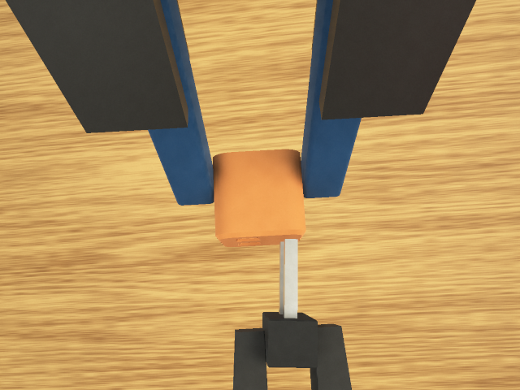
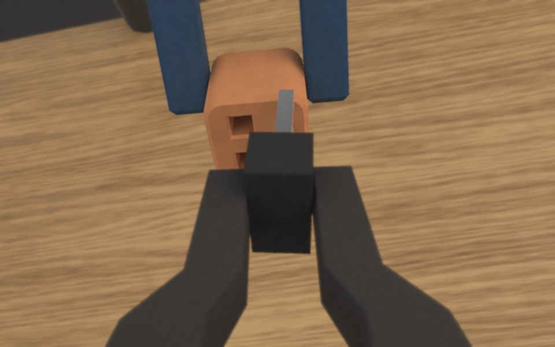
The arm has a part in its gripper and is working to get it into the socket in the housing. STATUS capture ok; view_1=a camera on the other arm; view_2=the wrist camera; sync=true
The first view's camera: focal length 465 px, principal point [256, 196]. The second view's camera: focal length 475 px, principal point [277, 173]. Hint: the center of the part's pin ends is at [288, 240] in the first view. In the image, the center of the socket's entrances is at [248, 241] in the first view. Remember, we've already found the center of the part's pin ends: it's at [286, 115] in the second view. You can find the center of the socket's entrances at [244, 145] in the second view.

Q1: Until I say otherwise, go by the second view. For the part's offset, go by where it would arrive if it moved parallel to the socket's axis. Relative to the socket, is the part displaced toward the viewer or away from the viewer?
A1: Toward the viewer

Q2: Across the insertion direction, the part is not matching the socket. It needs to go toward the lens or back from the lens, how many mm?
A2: Back from the lens, 10.8 mm.

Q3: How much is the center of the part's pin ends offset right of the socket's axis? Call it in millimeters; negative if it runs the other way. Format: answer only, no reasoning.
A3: 10.9

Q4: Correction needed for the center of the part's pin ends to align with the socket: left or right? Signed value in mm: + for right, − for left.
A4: -10.9

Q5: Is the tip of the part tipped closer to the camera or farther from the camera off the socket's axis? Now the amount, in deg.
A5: closer, 2.9°

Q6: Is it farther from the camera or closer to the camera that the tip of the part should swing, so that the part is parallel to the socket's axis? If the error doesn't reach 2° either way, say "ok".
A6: farther

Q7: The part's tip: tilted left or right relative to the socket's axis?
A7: right

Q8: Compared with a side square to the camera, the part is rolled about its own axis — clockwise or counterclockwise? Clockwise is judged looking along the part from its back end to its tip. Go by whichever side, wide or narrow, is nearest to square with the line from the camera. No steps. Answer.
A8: counterclockwise

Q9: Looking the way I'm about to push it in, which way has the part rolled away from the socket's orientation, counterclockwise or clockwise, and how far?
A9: Clockwise, 3.8°.

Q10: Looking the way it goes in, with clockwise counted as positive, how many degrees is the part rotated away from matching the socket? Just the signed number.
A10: +3.8

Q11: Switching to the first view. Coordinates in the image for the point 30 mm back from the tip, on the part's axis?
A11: [287, 345]

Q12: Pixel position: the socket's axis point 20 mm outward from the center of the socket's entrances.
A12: [251, 306]

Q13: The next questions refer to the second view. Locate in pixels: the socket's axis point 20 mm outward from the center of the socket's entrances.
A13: [241, 196]

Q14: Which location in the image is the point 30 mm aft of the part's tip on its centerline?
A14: [280, 203]

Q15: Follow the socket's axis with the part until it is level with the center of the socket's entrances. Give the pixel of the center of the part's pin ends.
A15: [286, 112]

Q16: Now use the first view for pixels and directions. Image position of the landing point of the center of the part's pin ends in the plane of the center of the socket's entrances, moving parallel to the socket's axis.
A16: [288, 236]
